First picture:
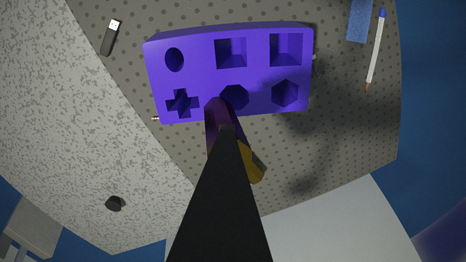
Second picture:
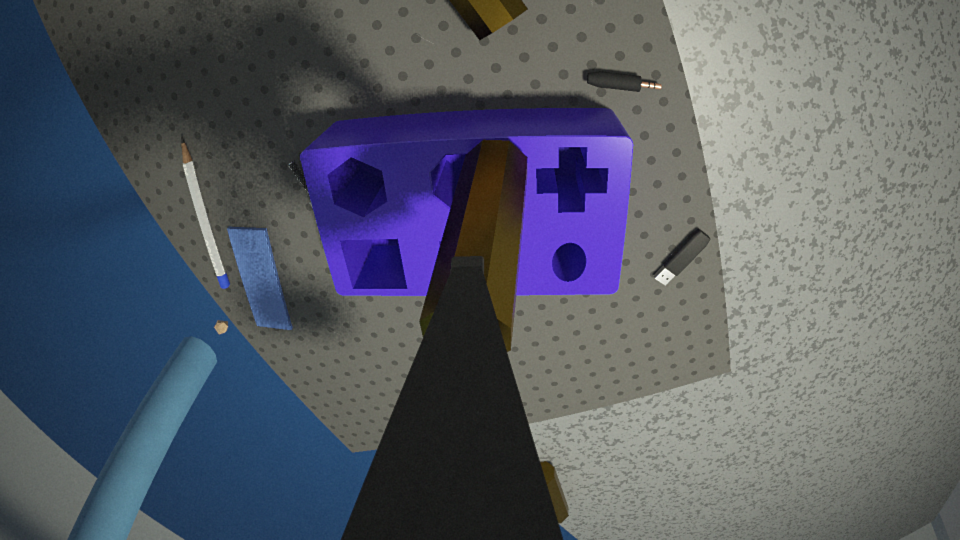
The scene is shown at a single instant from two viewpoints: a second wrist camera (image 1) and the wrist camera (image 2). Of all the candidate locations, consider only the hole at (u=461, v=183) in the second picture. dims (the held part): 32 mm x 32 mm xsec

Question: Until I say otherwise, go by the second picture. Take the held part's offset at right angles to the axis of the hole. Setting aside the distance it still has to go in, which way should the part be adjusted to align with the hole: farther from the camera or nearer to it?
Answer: Farther

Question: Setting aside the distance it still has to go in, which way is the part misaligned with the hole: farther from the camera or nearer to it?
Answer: Nearer

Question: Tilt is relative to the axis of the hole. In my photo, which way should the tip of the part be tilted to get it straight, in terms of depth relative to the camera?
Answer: Away from the camera

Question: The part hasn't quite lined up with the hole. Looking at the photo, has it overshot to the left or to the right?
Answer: It has overshot to the right.

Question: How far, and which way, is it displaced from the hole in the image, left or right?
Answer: 16.8 mm right
